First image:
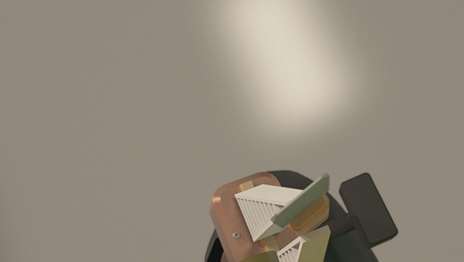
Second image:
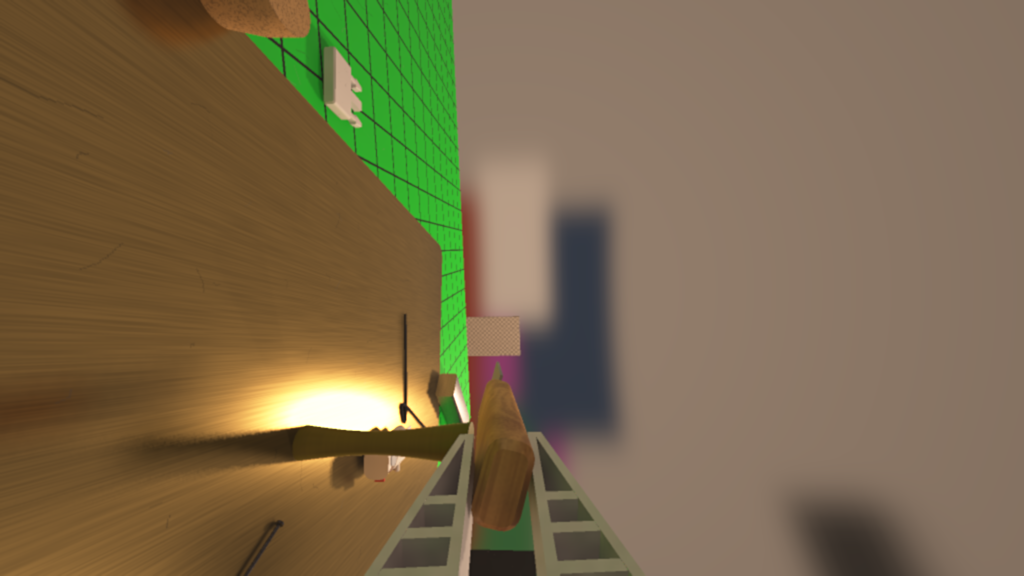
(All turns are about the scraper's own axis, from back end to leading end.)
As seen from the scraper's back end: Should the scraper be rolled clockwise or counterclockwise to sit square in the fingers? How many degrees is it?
16 degrees counterclockwise
